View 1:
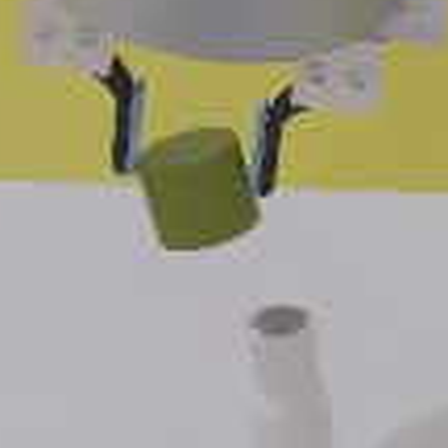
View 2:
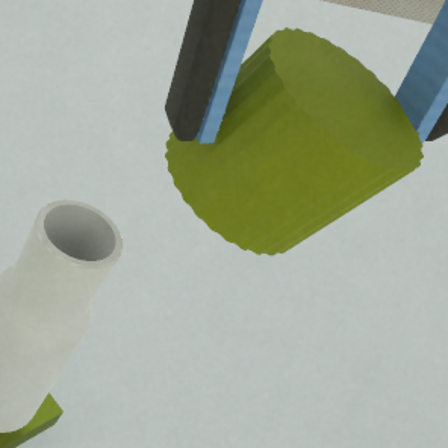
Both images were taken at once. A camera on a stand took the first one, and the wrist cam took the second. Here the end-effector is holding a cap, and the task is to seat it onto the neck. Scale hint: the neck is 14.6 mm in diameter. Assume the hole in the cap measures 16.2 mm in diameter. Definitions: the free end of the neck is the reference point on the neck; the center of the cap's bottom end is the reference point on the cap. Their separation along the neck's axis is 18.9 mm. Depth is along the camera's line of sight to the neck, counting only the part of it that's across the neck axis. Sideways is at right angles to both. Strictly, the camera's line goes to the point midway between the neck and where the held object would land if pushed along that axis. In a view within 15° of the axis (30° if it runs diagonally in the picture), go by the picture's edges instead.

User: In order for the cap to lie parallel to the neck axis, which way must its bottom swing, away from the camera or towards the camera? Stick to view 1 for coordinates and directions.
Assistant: away

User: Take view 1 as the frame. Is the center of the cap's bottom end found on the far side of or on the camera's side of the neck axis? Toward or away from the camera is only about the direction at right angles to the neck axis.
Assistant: far side
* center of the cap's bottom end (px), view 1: (210, 228)
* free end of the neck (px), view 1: (280, 320)
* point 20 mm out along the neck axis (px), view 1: (274, 237)
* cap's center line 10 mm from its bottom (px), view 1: (196, 184)
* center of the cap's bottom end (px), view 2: (232, 185)
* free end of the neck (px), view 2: (79, 231)
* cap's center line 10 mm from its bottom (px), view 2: (290, 139)
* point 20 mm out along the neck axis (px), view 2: (129, 137)
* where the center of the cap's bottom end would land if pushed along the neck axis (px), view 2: (170, 271)
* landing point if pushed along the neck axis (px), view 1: (217, 306)
